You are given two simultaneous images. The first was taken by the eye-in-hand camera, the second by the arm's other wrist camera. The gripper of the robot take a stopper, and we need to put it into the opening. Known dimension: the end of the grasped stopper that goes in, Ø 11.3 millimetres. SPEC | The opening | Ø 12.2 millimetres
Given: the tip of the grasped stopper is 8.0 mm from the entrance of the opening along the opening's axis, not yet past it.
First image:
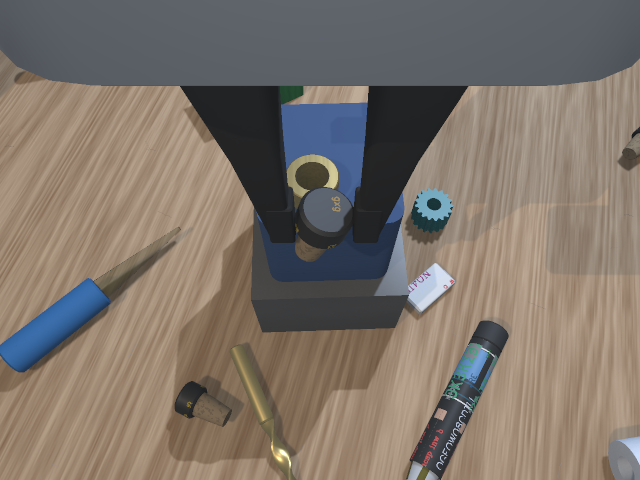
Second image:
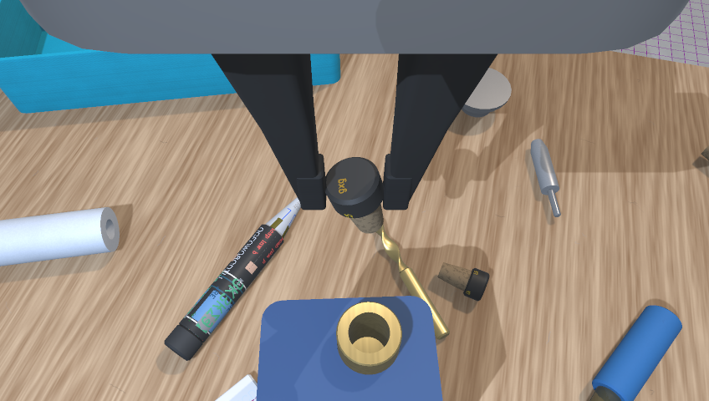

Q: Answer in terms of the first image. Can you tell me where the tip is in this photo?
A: (308, 249)
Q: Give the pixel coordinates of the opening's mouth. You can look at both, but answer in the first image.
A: (312, 175)
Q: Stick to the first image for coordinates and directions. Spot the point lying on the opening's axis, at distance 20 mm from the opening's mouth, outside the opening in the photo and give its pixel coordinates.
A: (311, 141)
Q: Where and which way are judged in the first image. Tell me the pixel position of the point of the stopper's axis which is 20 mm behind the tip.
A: (324, 218)
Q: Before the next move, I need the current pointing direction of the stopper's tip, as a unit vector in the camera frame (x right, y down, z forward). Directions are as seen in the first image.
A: [-0.24, 0.46, 0.85]
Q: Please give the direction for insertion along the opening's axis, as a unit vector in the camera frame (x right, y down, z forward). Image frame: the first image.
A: [0.00, 0.46, 0.89]
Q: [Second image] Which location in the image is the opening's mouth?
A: (369, 332)
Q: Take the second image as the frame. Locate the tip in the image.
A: (370, 221)
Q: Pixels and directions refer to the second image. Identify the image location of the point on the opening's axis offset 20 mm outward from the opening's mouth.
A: (370, 307)
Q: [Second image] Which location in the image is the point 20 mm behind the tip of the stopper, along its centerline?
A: (354, 187)
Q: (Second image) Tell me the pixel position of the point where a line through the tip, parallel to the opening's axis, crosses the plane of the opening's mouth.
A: (369, 233)
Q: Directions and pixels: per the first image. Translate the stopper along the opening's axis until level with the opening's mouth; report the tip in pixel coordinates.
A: (309, 259)
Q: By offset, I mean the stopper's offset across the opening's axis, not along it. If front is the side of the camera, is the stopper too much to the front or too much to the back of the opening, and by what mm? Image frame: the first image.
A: Too much to the front, 32.8 mm.
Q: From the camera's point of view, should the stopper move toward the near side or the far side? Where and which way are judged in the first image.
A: Toward the far side.
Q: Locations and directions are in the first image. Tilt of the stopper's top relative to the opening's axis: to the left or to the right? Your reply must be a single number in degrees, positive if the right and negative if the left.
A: 14
